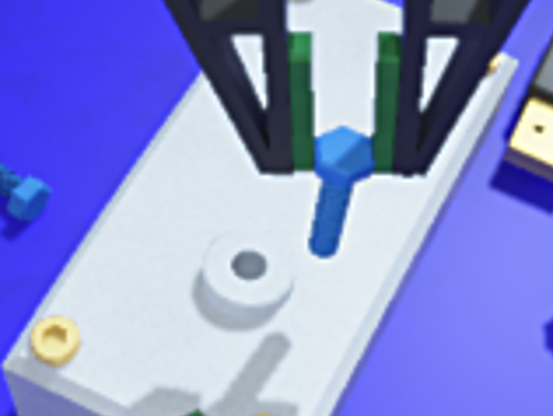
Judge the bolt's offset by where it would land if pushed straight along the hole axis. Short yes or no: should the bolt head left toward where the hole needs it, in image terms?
Yes

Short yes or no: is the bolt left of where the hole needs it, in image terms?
No
